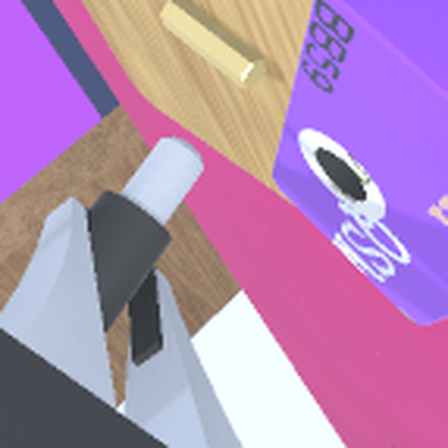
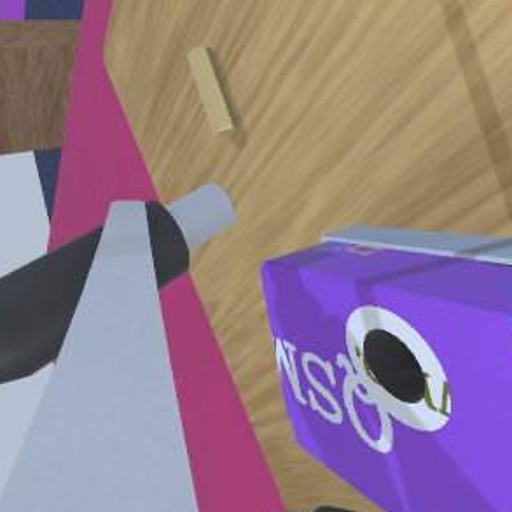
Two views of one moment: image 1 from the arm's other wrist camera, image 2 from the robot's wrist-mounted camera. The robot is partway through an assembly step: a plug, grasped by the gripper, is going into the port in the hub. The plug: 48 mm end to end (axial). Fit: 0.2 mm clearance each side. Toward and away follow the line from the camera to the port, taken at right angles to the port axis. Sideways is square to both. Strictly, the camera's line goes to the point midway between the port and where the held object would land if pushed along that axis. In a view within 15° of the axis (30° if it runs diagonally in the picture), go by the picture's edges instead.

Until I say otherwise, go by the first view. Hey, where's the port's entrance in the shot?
(340, 174)
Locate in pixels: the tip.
(186, 148)
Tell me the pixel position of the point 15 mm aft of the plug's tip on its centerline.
(133, 221)
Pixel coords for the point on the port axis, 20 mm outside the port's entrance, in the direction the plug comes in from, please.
(227, 280)
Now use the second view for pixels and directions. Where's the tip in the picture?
(223, 201)
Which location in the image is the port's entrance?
(392, 364)
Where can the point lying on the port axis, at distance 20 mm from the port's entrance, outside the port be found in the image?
(280, 425)
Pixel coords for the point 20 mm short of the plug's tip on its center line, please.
(136, 253)
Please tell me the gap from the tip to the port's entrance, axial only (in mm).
7.1
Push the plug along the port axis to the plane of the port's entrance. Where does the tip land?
(253, 194)
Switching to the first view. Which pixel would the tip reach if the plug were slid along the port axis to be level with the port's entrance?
(217, 121)
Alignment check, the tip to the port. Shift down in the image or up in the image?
down
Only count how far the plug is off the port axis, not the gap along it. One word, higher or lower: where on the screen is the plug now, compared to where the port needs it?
higher
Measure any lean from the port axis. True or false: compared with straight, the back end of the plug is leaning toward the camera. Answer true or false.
true
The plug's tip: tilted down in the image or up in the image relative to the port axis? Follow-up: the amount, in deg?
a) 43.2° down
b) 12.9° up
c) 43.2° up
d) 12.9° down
b
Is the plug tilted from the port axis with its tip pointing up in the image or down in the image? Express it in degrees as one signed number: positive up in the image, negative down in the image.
12.9
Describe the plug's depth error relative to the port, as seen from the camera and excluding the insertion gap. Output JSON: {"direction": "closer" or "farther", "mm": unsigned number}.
{"direction": "farther", "mm": 28.2}
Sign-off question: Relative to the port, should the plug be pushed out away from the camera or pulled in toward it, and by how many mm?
In toward the camera, 28.2 mm
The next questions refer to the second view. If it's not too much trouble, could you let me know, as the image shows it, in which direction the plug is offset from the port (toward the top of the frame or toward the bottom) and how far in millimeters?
Toward the top of the frame, 29.9 mm
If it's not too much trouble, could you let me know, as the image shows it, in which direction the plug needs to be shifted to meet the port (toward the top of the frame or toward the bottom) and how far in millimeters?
Toward the bottom of the frame, 29.9 mm
